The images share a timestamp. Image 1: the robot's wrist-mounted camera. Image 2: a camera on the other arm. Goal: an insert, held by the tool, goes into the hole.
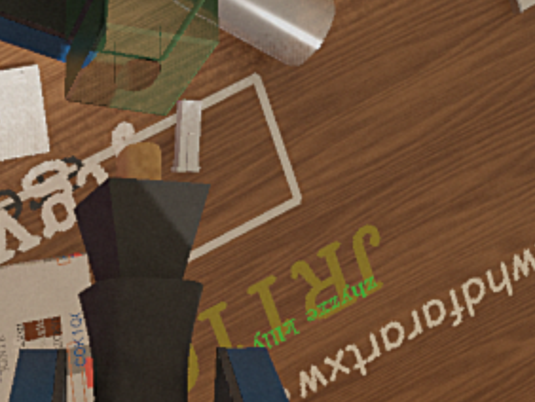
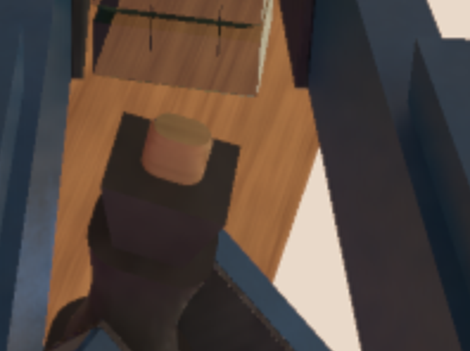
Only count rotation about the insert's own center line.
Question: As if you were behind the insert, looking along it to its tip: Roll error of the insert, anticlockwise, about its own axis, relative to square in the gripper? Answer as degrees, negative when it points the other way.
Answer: -18
